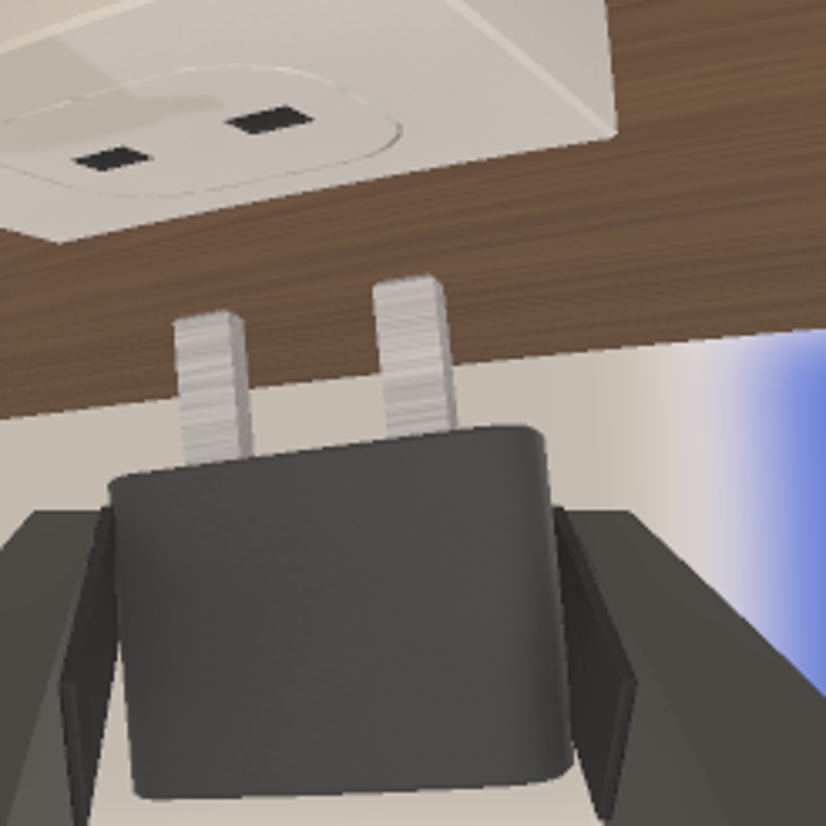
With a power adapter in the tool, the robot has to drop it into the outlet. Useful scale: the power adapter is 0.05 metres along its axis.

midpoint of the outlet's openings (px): (187, 140)
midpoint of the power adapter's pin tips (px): (305, 298)
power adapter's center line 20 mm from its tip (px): (322, 491)
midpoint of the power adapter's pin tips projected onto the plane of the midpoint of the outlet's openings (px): (300, 113)
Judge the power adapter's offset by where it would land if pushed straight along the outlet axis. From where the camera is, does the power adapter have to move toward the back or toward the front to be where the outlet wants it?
back
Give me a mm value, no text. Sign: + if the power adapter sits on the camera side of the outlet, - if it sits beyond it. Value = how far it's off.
8.4
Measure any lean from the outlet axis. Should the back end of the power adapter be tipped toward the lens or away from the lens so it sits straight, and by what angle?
Away from the lens, 2°
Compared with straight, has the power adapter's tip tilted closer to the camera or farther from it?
Farther from the camera.
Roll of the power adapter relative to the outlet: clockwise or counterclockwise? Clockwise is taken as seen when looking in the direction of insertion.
clockwise
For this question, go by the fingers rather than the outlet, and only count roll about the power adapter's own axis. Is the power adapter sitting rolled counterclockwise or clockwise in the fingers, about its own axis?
counterclockwise
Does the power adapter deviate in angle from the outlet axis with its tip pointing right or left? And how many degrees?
4 degrees left
